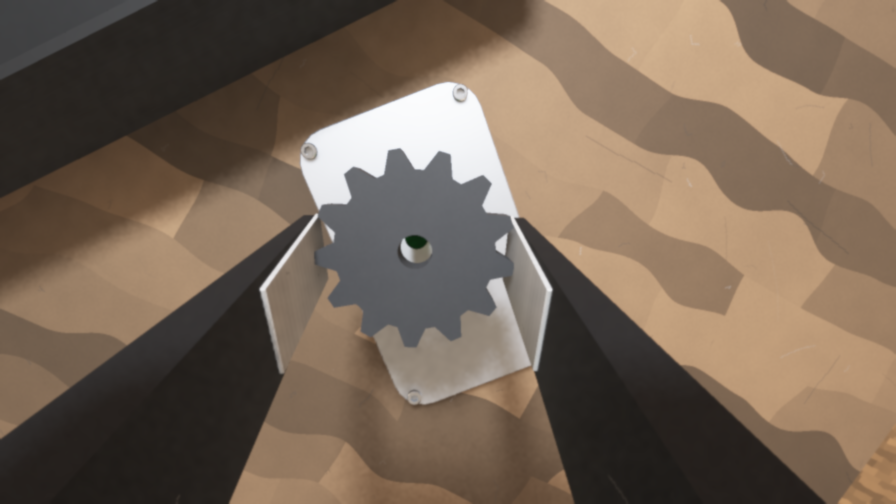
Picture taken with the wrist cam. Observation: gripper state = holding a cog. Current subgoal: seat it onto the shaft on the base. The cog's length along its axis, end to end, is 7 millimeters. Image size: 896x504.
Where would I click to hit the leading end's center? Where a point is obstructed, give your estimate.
[417, 247]

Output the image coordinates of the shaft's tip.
[416, 237]

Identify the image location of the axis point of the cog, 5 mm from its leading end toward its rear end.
[415, 250]

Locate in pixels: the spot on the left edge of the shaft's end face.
[404, 237]

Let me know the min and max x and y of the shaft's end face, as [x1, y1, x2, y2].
[404, 225, 428, 249]

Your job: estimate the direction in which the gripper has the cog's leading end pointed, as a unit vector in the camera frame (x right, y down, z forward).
[-0.02, -0.18, 0.98]

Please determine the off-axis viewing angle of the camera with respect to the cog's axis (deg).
10

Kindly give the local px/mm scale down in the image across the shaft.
3.4

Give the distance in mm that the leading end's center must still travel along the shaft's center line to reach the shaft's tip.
Hard to tell when looking along the axis: about 15 to 27 mm. A look from the side would settle it.

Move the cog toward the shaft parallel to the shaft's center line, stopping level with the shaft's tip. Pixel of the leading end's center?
[419, 238]

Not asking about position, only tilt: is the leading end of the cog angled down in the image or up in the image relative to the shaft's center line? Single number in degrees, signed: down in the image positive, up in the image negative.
-2

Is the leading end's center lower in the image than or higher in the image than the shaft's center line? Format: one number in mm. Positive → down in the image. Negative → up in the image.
0.2
